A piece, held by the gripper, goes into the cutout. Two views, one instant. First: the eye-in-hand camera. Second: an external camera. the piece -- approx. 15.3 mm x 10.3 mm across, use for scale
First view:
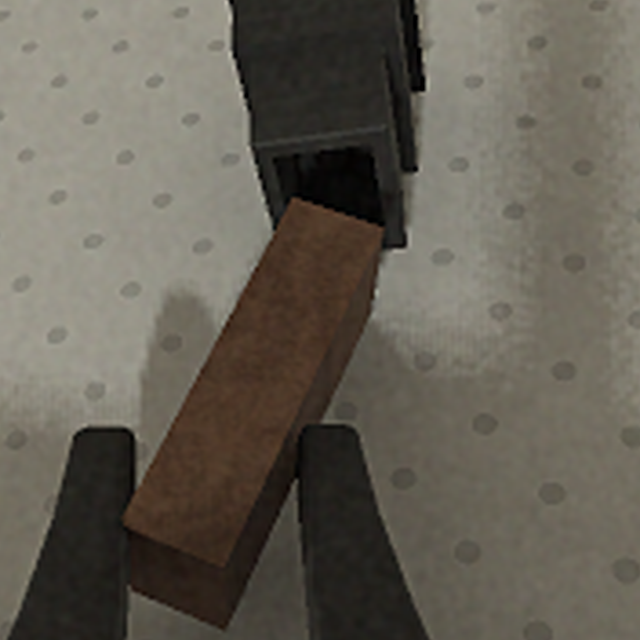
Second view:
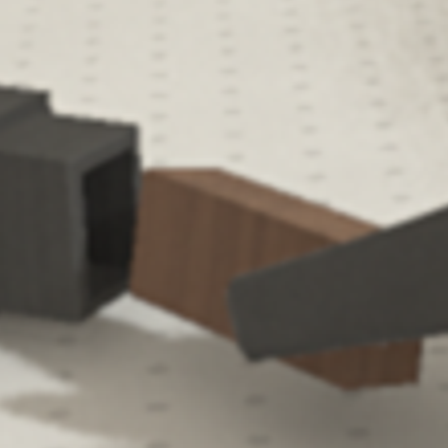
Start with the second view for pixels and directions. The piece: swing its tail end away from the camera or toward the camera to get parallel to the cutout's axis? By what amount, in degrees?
Away, 22°
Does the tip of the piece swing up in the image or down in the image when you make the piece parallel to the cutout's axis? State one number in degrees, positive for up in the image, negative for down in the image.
-8
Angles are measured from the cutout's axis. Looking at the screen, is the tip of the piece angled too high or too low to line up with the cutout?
Too high
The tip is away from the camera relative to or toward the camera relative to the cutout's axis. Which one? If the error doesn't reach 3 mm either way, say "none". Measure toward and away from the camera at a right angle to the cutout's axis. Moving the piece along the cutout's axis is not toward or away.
none
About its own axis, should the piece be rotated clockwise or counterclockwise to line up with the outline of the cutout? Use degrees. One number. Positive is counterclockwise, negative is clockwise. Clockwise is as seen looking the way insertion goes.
12
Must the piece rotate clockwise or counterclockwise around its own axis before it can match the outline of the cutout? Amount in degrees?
Counterclockwise, 12°
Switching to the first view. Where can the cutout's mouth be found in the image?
(332, 200)
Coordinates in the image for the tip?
(333, 256)
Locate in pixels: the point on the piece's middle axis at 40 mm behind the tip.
(178, 572)
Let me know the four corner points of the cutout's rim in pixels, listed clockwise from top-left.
(271, 157), (371, 143), (388, 240), (296, 251)
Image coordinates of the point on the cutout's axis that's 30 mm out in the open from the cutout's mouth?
(339, 421)
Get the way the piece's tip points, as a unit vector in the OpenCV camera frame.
[0.41, -0.75, 0.52]
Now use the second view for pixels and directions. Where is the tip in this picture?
(172, 230)
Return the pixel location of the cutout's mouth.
(111, 223)
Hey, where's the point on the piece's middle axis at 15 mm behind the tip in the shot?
(248, 260)
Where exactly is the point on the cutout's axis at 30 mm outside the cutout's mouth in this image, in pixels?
(331, 256)
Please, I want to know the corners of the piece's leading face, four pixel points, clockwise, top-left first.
(144, 167), (215, 165), (201, 292), (129, 296)
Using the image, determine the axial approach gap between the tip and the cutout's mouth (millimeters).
8.7 mm
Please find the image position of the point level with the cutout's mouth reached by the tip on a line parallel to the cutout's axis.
(111, 221)
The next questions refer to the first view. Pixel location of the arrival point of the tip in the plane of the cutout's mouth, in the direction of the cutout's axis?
(331, 199)
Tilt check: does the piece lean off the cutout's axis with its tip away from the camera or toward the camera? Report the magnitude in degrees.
Toward, 2°
